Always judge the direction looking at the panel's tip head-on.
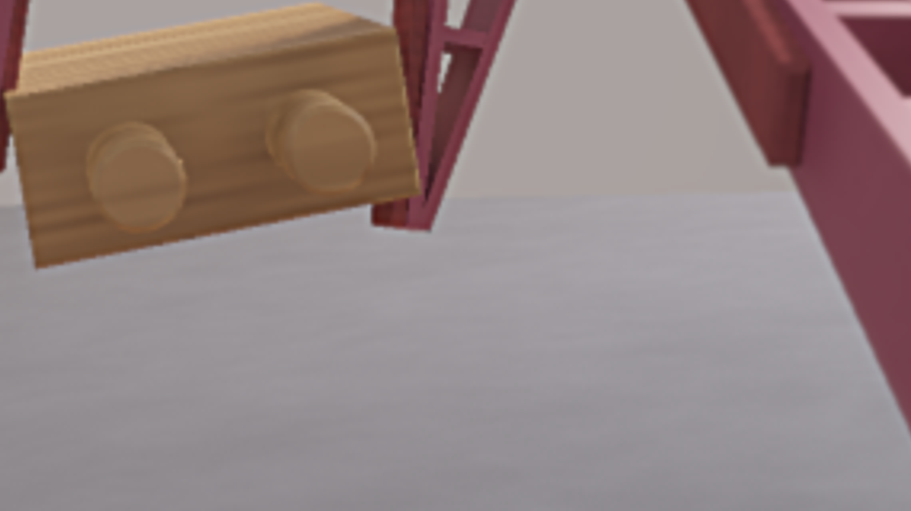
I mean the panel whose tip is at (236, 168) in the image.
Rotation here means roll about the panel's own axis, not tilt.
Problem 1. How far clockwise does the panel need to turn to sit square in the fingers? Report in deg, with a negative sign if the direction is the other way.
+20.2
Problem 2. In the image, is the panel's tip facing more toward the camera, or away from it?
toward
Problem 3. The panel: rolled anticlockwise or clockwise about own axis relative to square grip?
anticlockwise
